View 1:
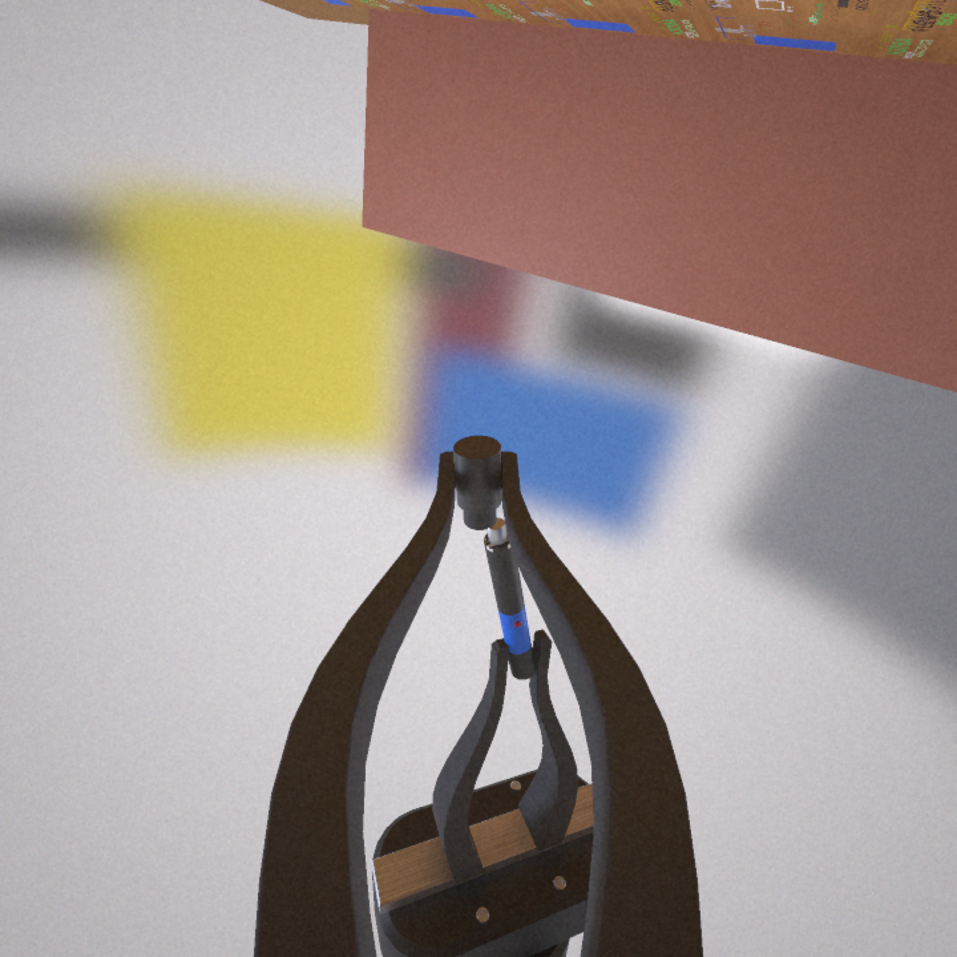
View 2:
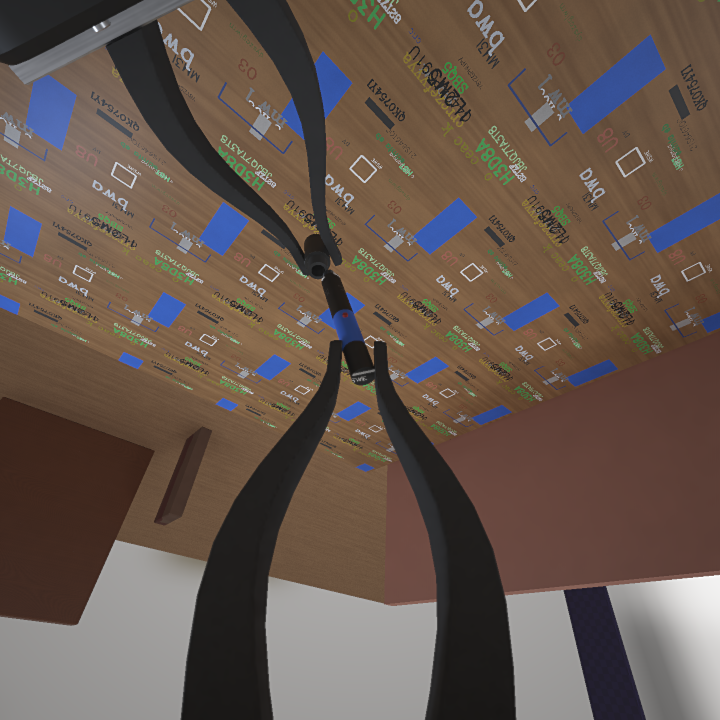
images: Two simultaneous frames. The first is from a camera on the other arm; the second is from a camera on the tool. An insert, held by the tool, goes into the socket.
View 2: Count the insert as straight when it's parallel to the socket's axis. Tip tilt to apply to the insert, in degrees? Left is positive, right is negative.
-7°
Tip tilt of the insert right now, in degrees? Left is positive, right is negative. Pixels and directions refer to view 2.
+7°
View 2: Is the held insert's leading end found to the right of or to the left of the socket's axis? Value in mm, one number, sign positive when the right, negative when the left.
5
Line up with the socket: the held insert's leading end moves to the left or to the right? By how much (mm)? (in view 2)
5 mm left
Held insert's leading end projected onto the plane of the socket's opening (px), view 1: (495, 515)
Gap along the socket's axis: 3 mm
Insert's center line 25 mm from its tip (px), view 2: (339, 305)
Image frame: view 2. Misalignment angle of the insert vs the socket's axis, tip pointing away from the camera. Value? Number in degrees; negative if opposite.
2
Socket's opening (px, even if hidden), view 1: (480, 519)
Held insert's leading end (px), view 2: (328, 274)
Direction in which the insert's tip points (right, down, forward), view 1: [-0.17, -0.83, -0.54]
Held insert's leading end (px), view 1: (495, 523)
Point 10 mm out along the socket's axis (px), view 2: (319, 283)
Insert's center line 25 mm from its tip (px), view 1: (507, 584)
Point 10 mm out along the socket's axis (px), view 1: (481, 546)
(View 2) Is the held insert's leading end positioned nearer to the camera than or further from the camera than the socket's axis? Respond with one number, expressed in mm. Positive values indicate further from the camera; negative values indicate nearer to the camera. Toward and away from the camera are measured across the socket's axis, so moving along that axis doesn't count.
1
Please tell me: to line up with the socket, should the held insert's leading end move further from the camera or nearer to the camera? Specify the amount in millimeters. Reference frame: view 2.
1 mm nearer
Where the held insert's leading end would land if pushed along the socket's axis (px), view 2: (328, 271)
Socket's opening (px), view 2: (318, 270)
